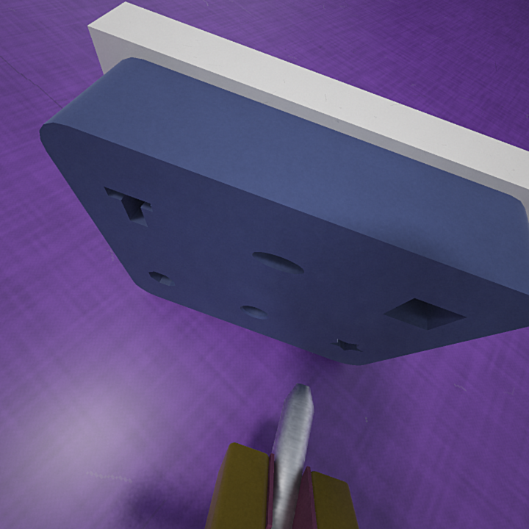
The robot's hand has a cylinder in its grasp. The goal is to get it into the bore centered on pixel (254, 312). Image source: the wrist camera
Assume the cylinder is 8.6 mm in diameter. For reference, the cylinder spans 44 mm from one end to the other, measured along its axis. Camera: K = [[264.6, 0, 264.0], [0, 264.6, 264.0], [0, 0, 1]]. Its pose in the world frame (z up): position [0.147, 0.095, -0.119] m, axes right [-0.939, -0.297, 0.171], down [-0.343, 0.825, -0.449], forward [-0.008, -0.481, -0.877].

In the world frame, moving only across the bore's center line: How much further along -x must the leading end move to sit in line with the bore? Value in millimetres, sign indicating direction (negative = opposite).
-20.3
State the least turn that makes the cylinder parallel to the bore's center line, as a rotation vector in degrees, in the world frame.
[0, 0, 0]
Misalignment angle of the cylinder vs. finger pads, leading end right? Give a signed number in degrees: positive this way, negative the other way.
0
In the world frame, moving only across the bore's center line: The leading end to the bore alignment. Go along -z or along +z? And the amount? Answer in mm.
3.5 mm -z
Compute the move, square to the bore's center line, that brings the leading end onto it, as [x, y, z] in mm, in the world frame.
[20.3, 0.0, -3.5]
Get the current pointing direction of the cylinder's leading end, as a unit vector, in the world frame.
[0.00, -1.00, 0.00]
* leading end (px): (303, 385)
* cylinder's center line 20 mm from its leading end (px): (285, 467)
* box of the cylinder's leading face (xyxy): [296, 383, 310, 387]
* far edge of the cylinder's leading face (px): (302, 386)
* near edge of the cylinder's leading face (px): (304, 384)
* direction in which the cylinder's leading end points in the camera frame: [0.30, -0.83, 0.48]
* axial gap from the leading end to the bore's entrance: 16.8 mm
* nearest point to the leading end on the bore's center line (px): (237, 363)
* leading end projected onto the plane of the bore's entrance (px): (315, 330)
